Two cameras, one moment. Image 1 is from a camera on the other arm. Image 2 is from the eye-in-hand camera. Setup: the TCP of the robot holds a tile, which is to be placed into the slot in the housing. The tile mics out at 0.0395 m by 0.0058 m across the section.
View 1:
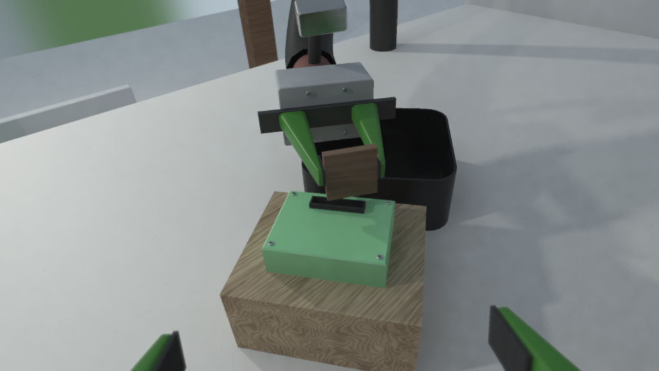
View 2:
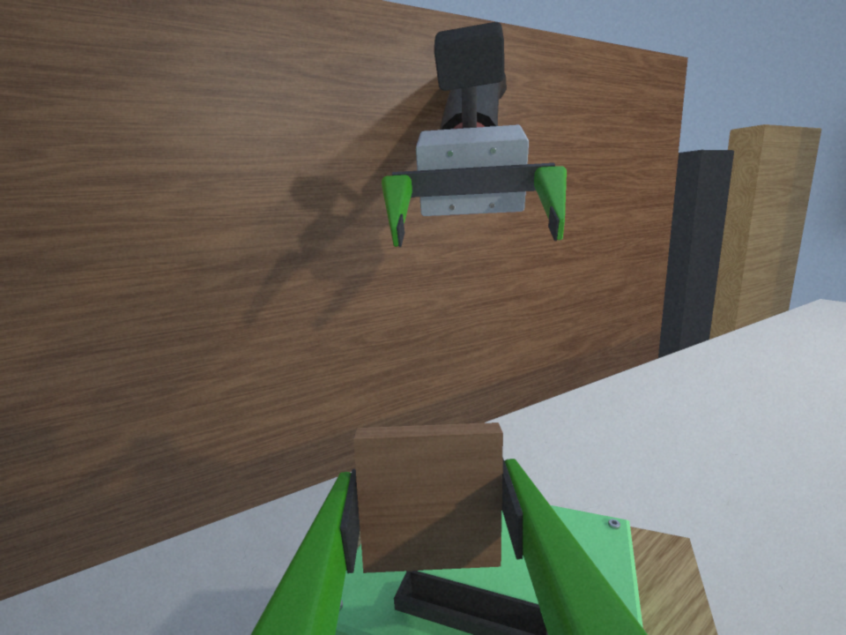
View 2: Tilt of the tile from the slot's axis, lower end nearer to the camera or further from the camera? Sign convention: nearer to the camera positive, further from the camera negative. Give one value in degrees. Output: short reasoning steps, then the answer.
If it were straight, the tile would be seen about 44° from end-on
It's seen about 47° from end-on
Its upper end leans 47 - 44 = 3° further from the camera, so its lower end points nearer to the camera
So: 3
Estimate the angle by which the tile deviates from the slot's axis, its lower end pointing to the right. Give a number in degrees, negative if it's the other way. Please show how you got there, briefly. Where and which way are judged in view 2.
Lower end at (431, 562)
30 mm back along its center line: (429, 470)
If it were straight, that would be at (426, 474)
The difference has a component of 2.8 px to the right
At about 3.63 px/mm, that's 2.8 / 3.63 = 0.8 mm
Its upper end leans asin(0.8 / 30) = 2° that way, so its lower end points to the left
So: -2
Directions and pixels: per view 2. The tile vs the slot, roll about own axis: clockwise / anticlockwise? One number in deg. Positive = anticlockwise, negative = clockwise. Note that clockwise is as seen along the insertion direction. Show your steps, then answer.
Across its lower end, its midline runs from (364, 565) to (499, 559)
Matched to the slot, that would run from (371, 546) to (499, 580)
So it's rolled about 22° anticlockwise
So: 22
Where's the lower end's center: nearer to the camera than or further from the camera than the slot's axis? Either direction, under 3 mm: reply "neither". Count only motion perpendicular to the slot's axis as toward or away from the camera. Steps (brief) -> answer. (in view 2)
View 2: lower end at (431, 562), slot at (472, 602)
View 1: lower end at (351, 194), slot at (337, 202)
Let g be the gap along the axis, d the offset away from view 2's camera, and s the offset to the right in view 2
s ≈ -11.1 mm
In view 2 it looks 9.3 mm out along the axis: 0.65 g + 0.76 d + 0.04 s = 9.3
In view 1 it looks 5.4 mm out along the axis: 0.77 g - 0.64 d - 0.06 s = 5.4
Solving: g = 9.8 mm, d = 4.4 mm
So: Further
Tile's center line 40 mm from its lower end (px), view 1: (349, 152)
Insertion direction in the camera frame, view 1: [0.05, 0.80, 0.60]
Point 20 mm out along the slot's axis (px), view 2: (470, 545)
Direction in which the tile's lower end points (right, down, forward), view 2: [0.03, 0.97, 0.22]
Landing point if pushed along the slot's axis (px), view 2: (433, 589)
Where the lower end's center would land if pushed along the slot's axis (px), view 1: (351, 204)
